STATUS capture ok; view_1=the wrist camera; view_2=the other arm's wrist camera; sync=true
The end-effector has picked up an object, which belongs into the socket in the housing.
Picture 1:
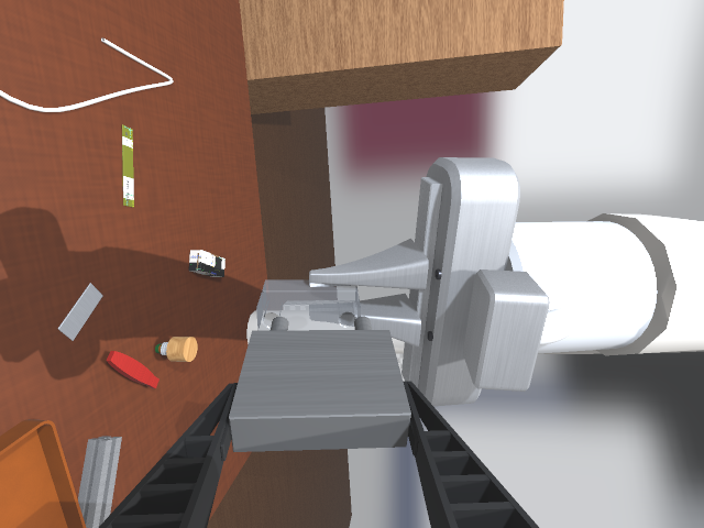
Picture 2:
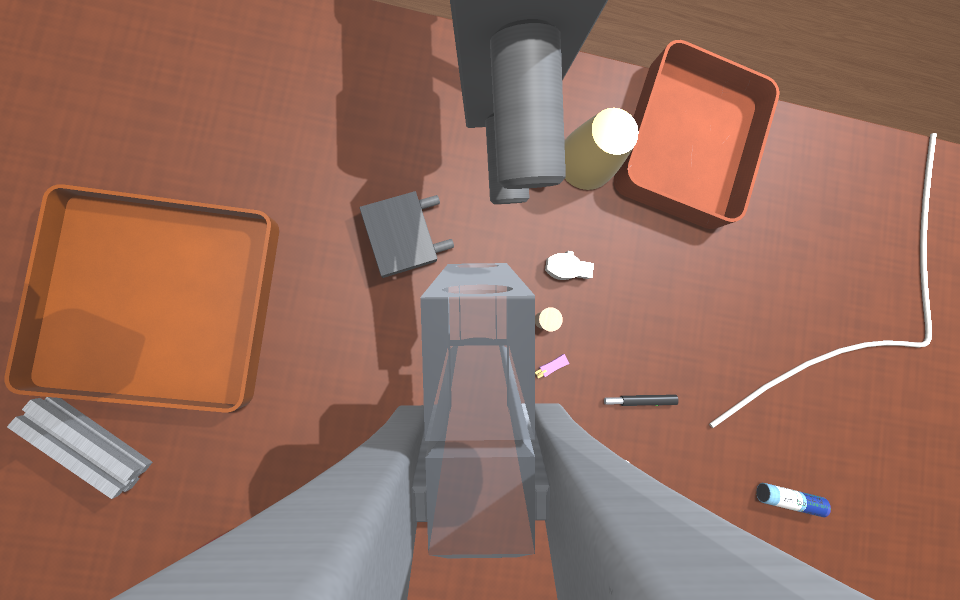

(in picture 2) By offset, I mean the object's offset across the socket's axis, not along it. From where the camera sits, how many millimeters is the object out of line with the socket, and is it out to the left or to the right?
6.0 mm, to the right

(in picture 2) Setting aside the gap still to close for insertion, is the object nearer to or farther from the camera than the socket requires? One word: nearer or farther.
nearer

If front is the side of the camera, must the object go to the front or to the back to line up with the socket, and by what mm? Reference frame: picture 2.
To the back, 5.2 mm.

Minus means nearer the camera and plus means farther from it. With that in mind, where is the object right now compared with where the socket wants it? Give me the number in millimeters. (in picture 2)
-5.2 mm

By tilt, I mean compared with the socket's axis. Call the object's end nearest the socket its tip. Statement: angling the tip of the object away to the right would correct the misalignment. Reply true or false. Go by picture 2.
false

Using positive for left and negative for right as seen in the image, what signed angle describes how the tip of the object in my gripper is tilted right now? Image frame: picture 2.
-3°

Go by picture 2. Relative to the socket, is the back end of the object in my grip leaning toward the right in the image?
No
